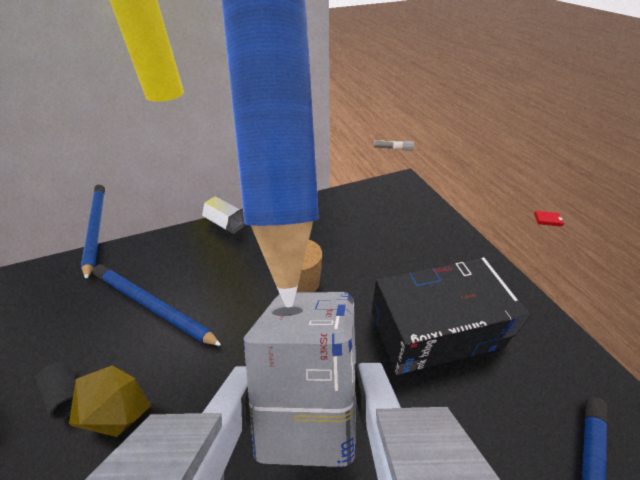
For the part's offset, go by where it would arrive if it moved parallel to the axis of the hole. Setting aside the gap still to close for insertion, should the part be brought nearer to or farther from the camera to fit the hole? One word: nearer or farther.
farther

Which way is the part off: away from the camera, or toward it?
toward

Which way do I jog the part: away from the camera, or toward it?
away
